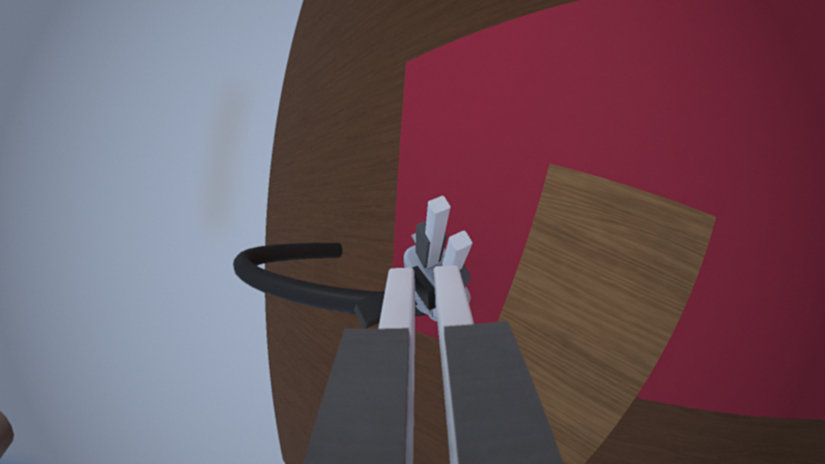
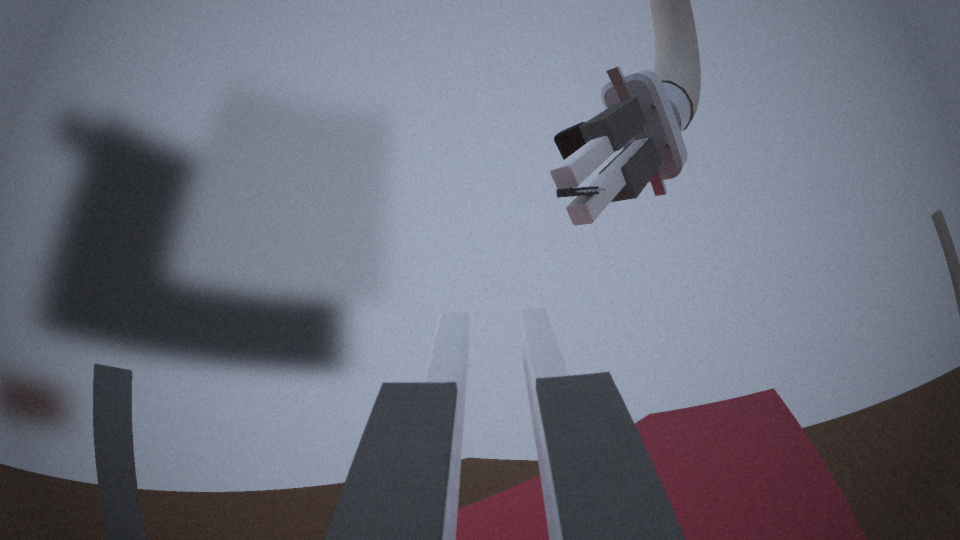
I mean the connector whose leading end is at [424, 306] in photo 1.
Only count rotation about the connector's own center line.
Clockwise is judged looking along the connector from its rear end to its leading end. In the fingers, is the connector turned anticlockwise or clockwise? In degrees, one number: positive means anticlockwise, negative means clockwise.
23.1
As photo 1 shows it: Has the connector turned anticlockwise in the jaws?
yes
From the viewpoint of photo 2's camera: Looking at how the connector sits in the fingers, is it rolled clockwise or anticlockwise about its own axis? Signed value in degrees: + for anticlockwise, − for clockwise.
-23.1
